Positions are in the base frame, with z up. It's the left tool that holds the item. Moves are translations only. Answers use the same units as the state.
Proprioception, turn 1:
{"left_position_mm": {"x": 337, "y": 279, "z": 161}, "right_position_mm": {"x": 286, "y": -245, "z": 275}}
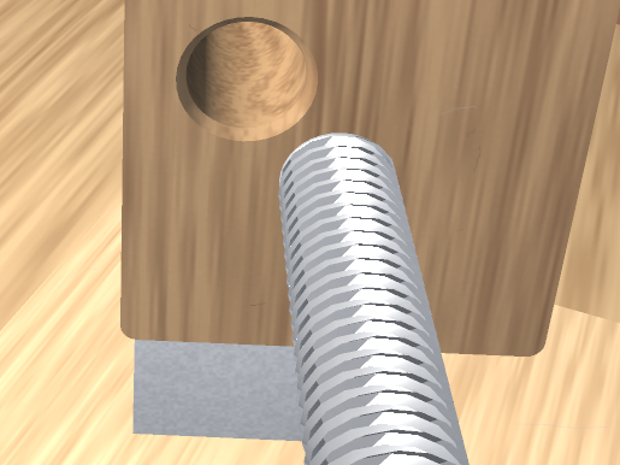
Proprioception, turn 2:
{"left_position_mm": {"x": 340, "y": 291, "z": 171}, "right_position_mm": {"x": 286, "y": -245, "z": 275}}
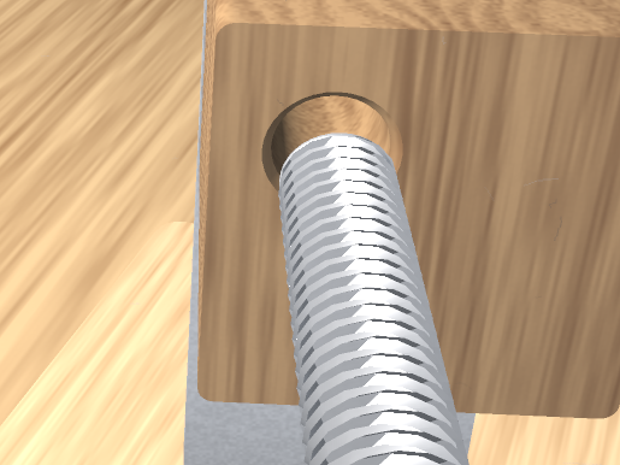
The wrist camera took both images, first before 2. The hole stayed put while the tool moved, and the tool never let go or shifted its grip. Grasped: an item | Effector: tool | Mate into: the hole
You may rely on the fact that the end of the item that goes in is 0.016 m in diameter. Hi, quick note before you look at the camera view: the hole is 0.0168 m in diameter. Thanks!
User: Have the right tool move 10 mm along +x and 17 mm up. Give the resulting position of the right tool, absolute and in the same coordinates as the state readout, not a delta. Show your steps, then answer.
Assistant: Now at {"x": 286, "y": -245, "z": 275}
Move by {"x": 10, "y": 0, "z": 17}
x: 286 + 10 = 296
y: -245 + 0 = -245
z: 275 + 17 = 292
Final answer: {"x": 296, "y": -245, "z": 292}
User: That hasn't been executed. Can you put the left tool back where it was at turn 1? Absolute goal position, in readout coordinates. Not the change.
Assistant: {"x": 337, "y": 279, "z": 161}
